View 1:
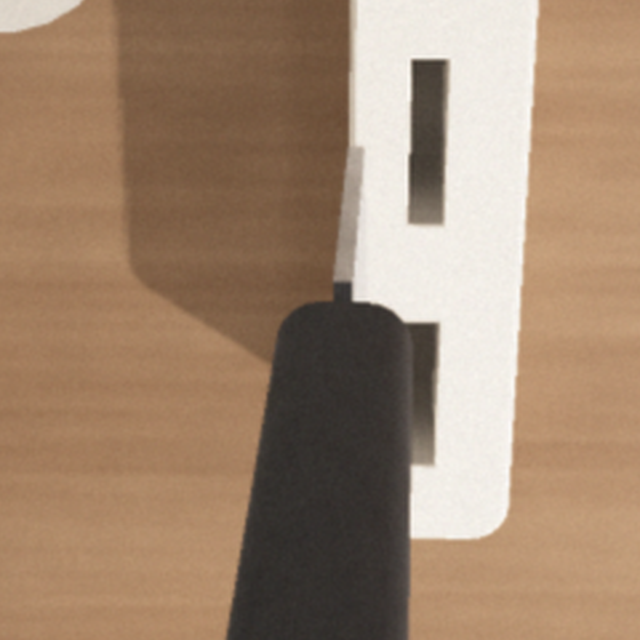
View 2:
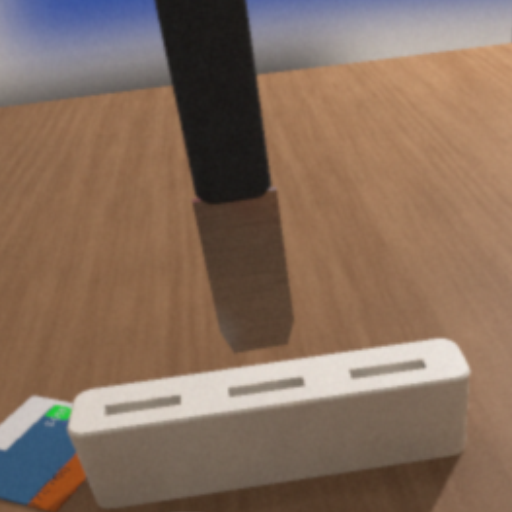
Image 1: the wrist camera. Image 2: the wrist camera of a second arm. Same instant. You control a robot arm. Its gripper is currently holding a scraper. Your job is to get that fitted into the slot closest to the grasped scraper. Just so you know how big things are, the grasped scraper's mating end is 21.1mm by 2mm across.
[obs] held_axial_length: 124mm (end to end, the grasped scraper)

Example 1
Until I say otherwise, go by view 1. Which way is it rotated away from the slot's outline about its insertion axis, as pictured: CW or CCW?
CCW
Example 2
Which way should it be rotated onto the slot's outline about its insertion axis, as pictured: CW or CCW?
CW
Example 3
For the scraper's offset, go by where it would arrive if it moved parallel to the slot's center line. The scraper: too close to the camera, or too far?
Too far
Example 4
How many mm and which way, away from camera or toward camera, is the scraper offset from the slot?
1 mm away from the camera.
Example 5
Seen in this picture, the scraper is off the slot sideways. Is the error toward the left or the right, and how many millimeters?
Toward the left, 8 mm
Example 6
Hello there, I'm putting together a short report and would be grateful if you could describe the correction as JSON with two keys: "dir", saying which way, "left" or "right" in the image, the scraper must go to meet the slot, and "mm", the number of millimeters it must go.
{"dir": "right", "mm": 8}
